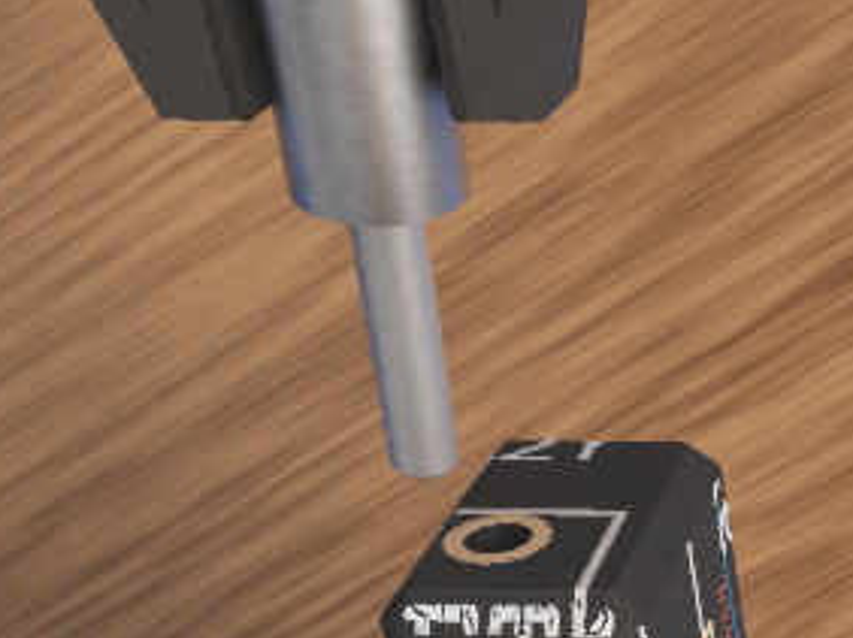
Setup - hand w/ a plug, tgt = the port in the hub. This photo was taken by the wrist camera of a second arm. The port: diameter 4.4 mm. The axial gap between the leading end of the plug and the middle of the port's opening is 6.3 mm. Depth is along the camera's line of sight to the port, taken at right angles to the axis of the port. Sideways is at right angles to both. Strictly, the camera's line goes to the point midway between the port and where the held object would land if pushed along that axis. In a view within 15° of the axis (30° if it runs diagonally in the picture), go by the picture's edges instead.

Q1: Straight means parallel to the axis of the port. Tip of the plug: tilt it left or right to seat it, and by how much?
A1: Right by 4°
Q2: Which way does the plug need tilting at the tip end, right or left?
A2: Right
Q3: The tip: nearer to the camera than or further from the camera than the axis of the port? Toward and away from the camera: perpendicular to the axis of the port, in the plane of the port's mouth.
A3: Nearer
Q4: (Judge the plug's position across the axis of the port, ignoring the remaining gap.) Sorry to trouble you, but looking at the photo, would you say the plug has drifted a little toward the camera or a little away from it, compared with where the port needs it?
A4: toward
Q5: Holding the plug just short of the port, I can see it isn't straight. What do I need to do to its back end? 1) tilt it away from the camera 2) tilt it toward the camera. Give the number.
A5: 1
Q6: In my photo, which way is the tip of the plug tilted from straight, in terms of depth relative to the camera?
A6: Away from the camera
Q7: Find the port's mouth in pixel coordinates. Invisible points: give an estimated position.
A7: (497, 538)
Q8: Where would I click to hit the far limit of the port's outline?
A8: (493, 523)
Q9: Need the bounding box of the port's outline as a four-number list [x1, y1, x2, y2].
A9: [462, 522, 532, 554]
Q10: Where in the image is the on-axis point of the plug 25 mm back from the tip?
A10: (360, 59)
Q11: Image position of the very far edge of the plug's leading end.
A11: (423, 454)
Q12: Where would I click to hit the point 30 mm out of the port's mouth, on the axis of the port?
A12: (388, 47)
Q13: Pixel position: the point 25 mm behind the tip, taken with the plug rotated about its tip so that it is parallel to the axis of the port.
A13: (322, 36)
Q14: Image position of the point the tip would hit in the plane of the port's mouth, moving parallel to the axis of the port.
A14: (448, 559)
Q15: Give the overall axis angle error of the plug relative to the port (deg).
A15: 10 degrees
